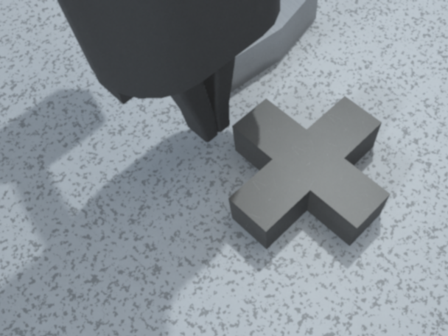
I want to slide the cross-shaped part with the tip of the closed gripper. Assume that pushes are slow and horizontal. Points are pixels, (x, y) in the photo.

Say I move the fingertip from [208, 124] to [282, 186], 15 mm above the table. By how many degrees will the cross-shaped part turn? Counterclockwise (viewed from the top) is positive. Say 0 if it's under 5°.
17
